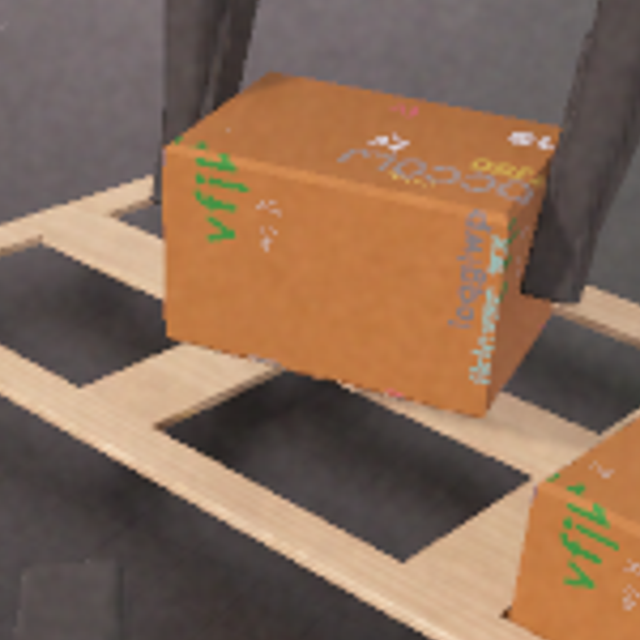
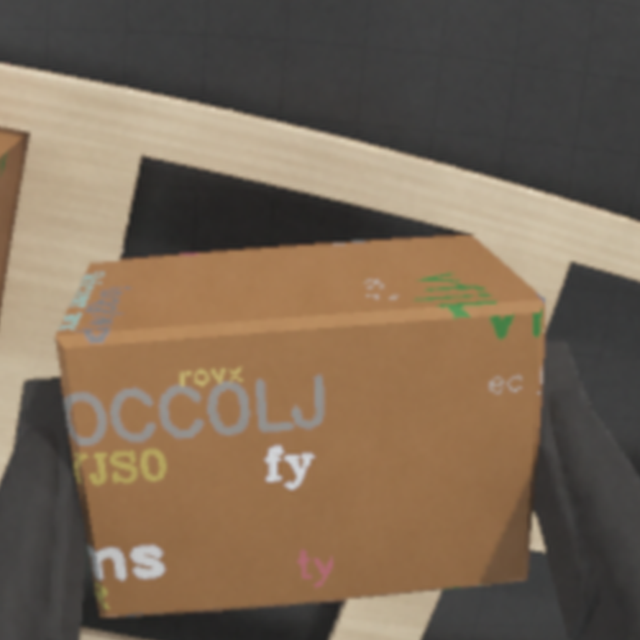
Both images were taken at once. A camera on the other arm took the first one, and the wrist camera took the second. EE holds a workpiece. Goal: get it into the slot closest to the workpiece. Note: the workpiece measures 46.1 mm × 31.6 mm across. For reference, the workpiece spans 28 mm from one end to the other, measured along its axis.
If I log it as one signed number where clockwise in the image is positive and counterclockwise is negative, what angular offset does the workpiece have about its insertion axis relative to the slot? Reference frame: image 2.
-18°
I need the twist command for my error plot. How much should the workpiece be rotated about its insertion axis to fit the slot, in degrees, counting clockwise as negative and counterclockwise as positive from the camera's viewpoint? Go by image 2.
-18°
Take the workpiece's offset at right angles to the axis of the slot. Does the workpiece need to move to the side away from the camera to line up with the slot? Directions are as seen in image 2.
No
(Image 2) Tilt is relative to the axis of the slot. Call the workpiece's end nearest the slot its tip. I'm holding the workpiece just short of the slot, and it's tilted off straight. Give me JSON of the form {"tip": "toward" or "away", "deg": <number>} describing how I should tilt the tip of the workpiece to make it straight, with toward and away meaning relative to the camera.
{"tip": "toward", "deg": 3}
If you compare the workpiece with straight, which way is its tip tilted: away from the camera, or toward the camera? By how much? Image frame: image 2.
Away from the camera, 3 degrees
